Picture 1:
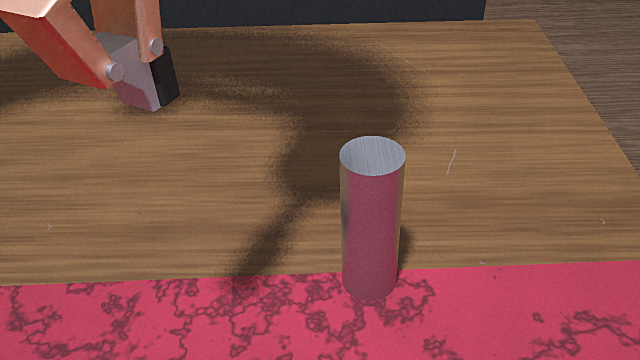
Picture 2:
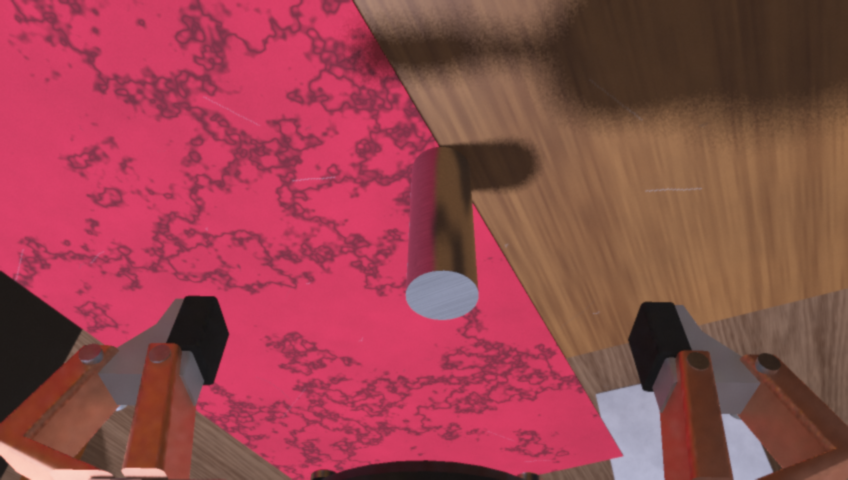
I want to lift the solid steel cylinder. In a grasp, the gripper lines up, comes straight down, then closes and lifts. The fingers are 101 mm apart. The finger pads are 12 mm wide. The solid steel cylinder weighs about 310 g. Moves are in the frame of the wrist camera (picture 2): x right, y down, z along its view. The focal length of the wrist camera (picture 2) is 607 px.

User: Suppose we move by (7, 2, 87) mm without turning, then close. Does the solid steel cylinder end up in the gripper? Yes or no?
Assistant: No

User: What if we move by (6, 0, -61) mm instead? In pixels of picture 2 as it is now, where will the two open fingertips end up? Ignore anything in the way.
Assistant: (128, 367) and (818, 376)

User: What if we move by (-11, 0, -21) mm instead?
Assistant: (139, 327) and (614, 334)
